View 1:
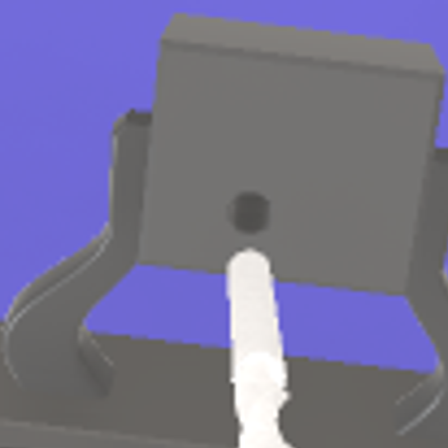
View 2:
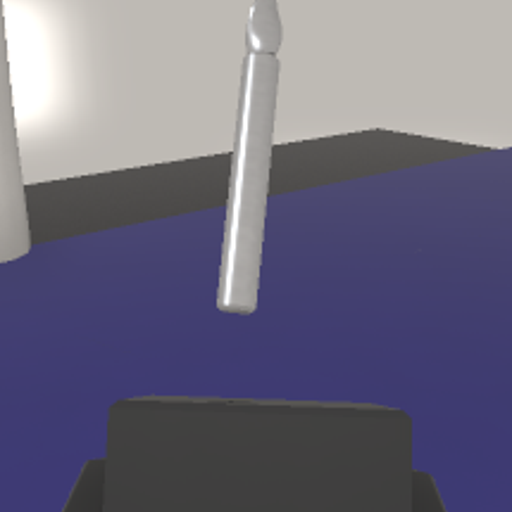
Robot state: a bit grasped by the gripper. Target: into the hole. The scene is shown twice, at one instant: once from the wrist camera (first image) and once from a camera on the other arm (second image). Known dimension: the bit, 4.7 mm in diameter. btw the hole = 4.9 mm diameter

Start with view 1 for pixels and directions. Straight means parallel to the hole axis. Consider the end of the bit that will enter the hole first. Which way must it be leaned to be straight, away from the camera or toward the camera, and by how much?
Toward the camera, 2°
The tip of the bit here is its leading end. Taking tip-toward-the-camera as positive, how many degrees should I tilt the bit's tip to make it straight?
2 degrees
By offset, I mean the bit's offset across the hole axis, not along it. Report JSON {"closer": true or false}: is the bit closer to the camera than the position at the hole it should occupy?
{"closer": false}
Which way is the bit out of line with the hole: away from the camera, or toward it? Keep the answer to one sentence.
It is out of line away from the camera.
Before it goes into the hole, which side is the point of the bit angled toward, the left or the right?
It's angled toward the left.
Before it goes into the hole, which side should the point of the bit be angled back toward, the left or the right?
It should be angled back toward the right.
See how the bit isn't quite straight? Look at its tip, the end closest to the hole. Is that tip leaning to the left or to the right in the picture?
Left
